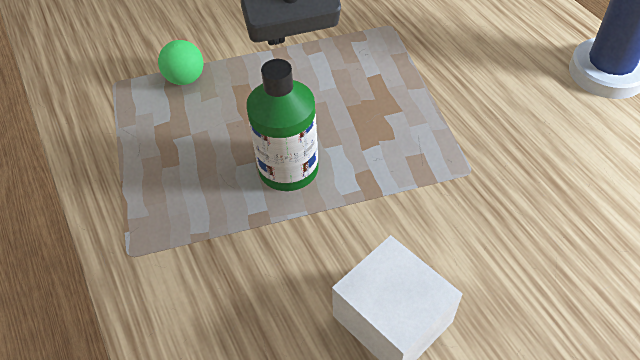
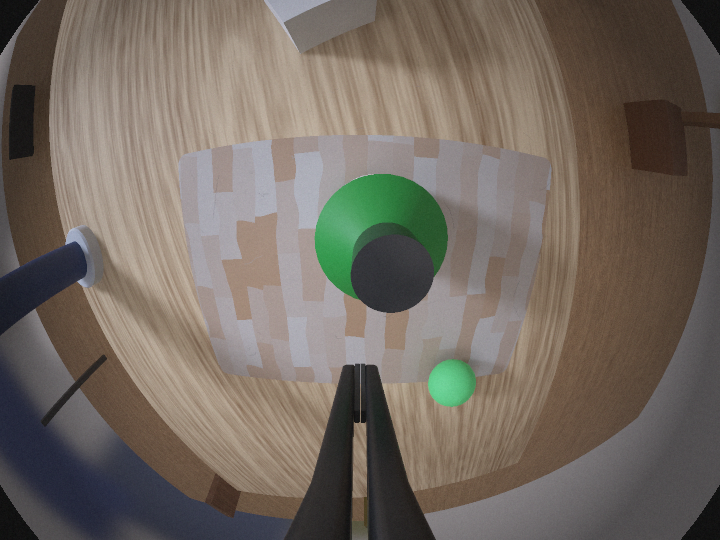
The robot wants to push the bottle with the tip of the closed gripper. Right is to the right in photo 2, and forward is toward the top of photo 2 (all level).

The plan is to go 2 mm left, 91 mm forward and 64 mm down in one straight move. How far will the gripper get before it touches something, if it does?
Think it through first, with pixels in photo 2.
Path of the gripper's tip: (360, 370) to (357, 170)
Height above the table: 128 mm to 64 mm
After 34 mm, a finger hits the bottle at (371, 294).
Answer: About 34 mm
